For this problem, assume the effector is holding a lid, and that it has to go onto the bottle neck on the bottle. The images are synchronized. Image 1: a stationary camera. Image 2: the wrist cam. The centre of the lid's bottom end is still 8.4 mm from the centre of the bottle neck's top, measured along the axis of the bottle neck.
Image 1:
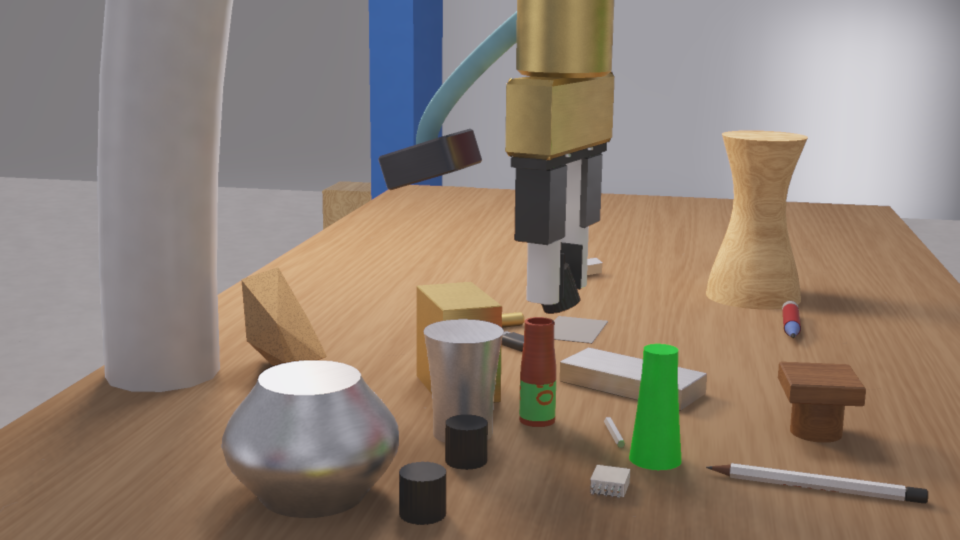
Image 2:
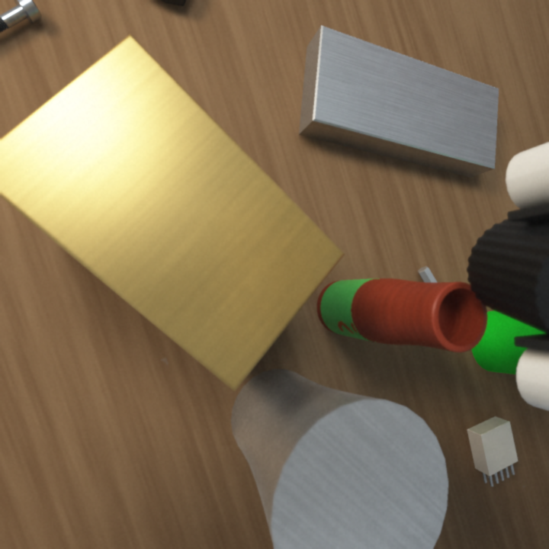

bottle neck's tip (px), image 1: (539, 321)
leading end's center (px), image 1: (562, 305)
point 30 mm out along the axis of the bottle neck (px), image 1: (540, 274)
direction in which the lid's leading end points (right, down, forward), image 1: [0.34, 0.90, 0.28]
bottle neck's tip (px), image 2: (461, 317)
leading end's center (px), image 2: (513, 266)
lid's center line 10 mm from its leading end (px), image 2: (543, 272)
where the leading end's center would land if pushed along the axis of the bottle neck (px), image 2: (485, 267)
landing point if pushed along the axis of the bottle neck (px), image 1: (561, 318)
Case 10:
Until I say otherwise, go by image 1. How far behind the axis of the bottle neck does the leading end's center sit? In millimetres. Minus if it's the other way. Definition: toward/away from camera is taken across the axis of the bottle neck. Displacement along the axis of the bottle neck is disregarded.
8.1
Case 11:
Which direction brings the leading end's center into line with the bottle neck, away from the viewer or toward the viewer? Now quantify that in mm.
8.1 mm toward
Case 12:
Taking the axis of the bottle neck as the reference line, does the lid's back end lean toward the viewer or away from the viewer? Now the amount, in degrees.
5° toward
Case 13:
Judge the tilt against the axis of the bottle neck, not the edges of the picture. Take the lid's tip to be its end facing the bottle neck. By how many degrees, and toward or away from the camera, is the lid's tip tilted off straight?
5 degrees, away from the camera.
